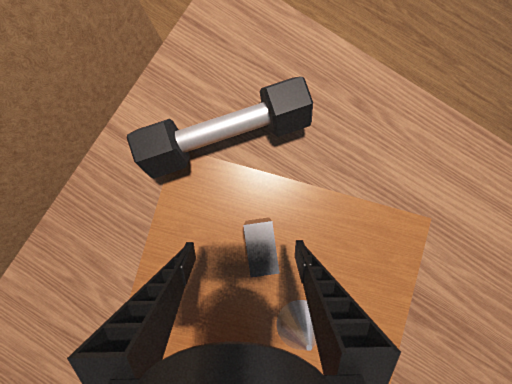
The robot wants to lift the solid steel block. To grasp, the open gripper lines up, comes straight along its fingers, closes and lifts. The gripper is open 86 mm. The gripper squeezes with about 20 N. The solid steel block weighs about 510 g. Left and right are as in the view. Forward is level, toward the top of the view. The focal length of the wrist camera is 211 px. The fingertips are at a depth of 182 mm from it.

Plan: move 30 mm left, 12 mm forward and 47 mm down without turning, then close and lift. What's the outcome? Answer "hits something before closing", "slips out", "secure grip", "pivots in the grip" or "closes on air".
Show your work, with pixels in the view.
Open fingertips: (179, 228) and (258, 227)
Their height above the table: 22 mm
Way in: a finger hits the solid steel block at (265, 250).
Answer: hits something before closing
